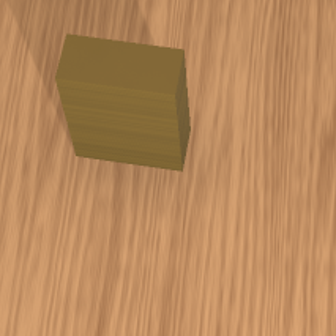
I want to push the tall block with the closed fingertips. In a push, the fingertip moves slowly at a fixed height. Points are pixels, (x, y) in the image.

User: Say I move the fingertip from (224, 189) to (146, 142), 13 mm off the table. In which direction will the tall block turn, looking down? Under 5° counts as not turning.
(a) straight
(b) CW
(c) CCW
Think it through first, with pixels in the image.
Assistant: In the image, it goes mostly left.
The center of mass is at (127, 105). Projected to the push's height, it's at (131, 132).
The push's line passes through the center of mass.
Pushing left, through the center of mass, slides it with almost no turn.
Answer: a
